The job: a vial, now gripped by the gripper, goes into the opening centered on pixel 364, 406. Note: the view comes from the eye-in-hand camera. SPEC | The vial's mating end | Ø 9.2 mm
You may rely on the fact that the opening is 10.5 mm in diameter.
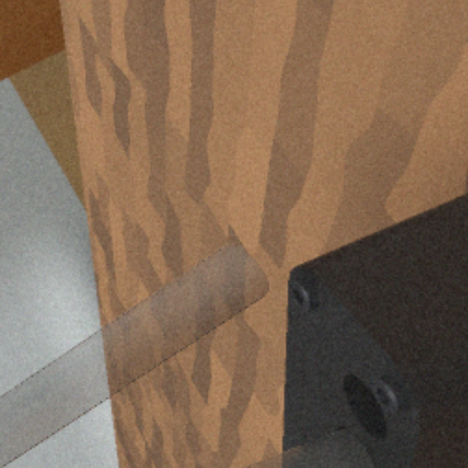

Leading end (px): (250, 267)
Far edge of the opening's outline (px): (350, 408)
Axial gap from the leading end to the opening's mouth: 8 mm
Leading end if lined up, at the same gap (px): (310, 427)
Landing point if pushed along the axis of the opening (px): (305, 243)
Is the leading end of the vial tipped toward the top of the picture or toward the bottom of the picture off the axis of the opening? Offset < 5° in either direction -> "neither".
Up
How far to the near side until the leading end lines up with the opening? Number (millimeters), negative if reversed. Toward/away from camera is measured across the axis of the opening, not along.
-8
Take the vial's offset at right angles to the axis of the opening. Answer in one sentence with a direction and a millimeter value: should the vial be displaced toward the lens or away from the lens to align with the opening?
It should be displaced 8 mm away from the lens.
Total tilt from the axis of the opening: 11°
